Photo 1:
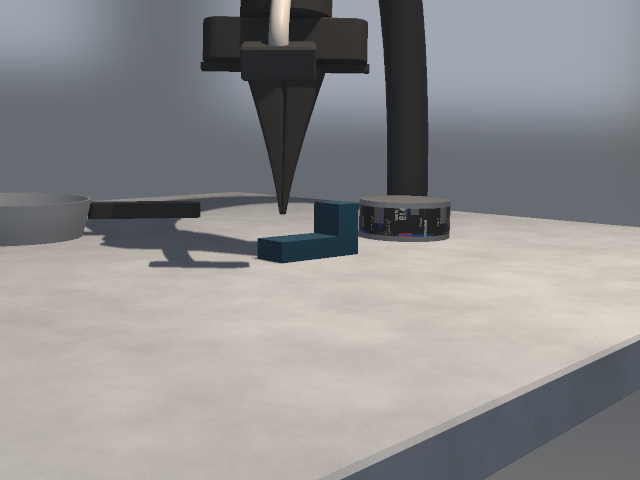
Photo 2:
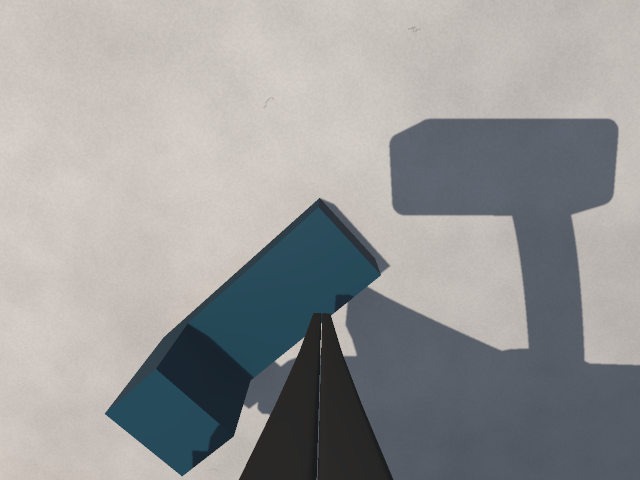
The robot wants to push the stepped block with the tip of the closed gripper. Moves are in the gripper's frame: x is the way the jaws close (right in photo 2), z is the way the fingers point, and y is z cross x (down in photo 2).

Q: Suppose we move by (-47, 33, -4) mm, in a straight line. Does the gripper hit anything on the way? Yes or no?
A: Yes

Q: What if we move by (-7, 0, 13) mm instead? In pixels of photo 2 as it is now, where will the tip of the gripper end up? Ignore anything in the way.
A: (300, 307)
